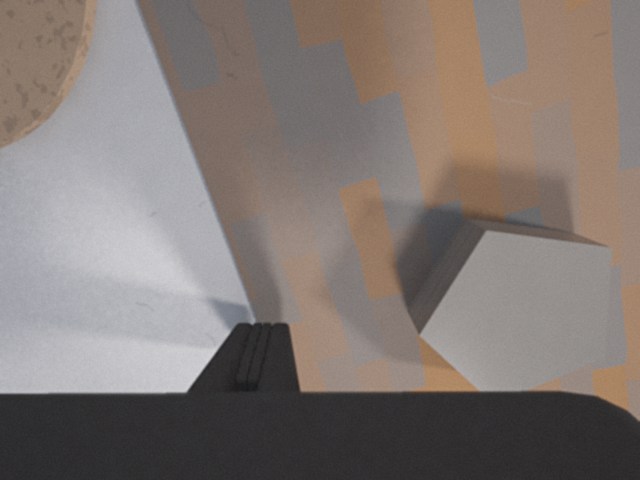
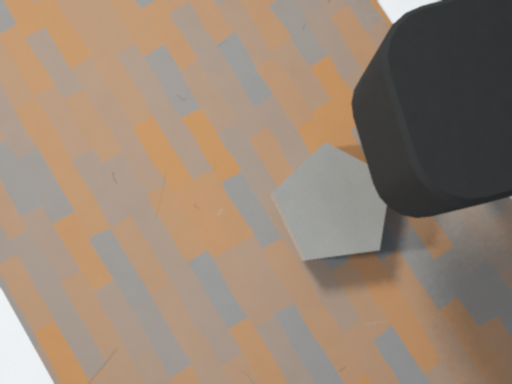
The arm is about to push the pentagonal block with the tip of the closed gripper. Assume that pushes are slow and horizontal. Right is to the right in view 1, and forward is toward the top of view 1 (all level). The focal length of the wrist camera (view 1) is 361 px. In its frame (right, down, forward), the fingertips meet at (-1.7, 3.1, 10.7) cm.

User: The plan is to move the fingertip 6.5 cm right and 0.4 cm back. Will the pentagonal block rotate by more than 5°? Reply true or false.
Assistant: true
